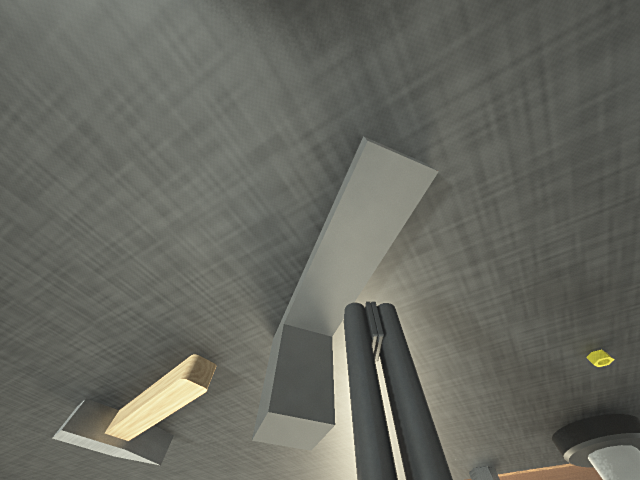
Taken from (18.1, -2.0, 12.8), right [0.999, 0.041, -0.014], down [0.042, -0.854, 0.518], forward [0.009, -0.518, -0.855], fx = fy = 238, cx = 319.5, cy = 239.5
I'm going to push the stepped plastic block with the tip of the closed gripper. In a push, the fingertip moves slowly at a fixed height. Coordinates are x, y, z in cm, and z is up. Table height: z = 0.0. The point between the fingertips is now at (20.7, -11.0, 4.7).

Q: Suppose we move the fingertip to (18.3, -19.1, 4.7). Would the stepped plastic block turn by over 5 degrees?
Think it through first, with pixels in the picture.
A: The push goes from (368, 314) to (314, 397).
In the picture, it goes mostly down.
The center of mass is at (315, 329). Projected to the push's height, it's at (313, 363).
The push's line passes right of the center of mass.
Pushing down, right of the center of mass, turns it clockwise.
Answer: Yes
